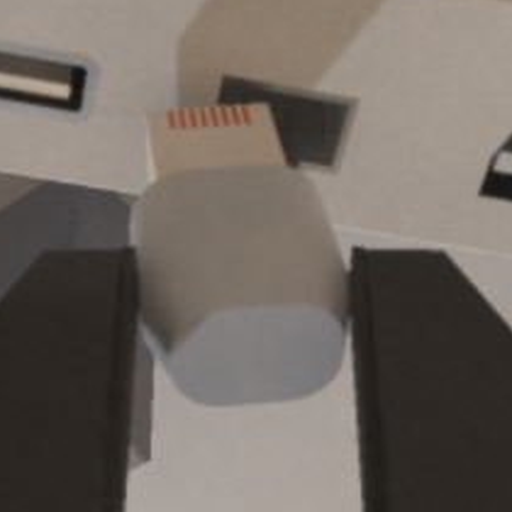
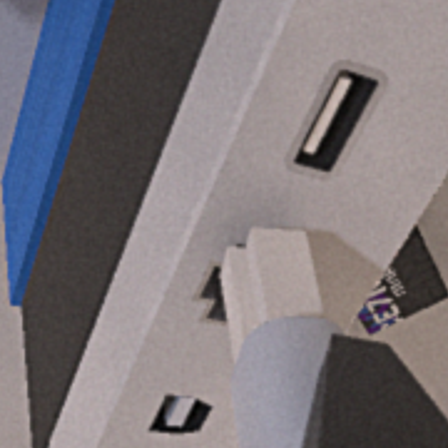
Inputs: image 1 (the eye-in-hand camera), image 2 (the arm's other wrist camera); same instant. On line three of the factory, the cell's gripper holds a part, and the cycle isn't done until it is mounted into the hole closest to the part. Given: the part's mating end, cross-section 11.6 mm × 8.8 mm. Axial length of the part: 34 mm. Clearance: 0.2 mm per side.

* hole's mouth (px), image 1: (281, 125)
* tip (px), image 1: (206, 136)
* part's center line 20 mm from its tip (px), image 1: (234, 255)
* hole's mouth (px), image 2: (247, 289)
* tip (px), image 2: (267, 261)
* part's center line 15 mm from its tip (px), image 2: (286, 360)
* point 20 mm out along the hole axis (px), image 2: (278, 407)
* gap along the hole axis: 3.0 mm
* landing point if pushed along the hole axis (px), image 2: (263, 245)
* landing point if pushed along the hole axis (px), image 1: (206, 121)

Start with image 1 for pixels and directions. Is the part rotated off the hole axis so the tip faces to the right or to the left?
left

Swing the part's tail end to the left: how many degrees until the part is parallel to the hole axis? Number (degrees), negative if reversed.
6.1

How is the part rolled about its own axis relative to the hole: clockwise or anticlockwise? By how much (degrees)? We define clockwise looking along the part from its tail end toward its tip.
12.2° anticlockwise

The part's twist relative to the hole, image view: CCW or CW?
CCW

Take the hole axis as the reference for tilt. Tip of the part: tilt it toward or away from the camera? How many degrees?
Away, 2.0°

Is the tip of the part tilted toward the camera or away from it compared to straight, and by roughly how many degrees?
Toward the camera, 2.0°

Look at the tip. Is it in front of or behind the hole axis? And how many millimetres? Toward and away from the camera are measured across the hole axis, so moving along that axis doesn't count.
1.0 mm in front

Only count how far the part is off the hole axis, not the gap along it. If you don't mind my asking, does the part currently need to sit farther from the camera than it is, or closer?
farther
